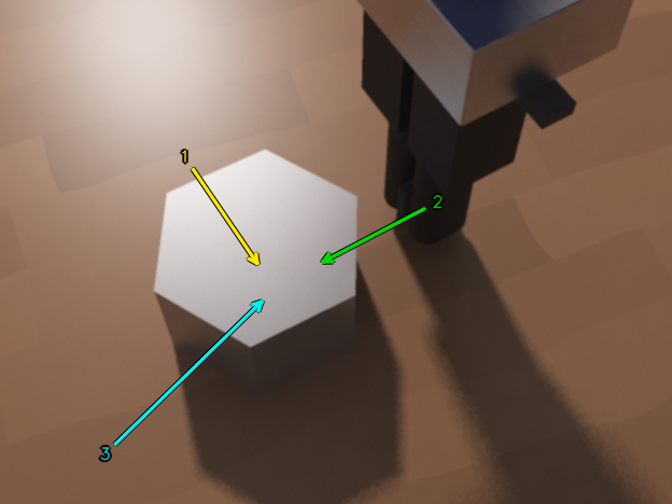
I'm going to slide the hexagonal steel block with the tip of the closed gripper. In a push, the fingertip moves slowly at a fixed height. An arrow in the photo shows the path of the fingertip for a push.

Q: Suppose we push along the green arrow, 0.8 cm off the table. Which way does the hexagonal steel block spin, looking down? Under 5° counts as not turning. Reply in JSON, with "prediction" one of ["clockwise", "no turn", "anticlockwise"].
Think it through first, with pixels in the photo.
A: The push goes from [424, 208] to [323, 261].
In the photo, it goes mostly left.
The center of mass is at [262, 272]. Projected to the push's height, it's at [265, 290].
The push's line passes through the center of mass.
Pushing left, through the center of mass, slides it with almost no turn.
Answer: {"prediction": "no turn"}
